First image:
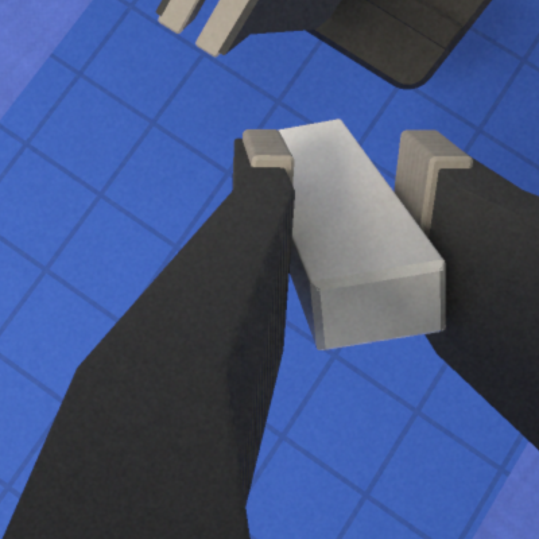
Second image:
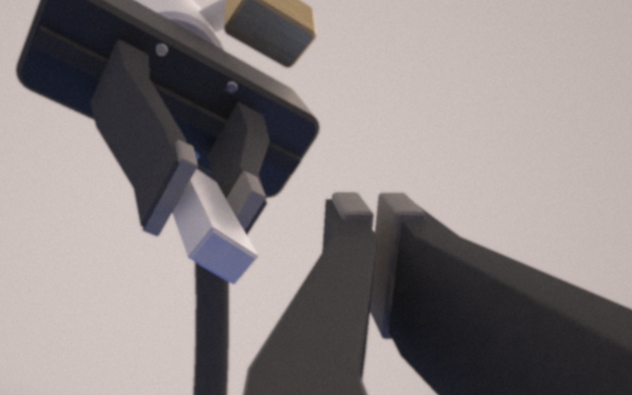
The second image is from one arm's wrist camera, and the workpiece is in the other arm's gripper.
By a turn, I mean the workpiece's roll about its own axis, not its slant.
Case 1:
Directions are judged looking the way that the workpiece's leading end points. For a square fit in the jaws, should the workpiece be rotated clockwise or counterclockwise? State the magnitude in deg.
10° clockwise
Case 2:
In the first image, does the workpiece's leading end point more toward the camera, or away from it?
Away
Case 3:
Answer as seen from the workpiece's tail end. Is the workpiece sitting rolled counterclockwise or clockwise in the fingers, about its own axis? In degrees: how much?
10° counterclockwise
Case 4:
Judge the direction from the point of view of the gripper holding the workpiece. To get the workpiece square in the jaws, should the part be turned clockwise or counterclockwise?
Clockwise
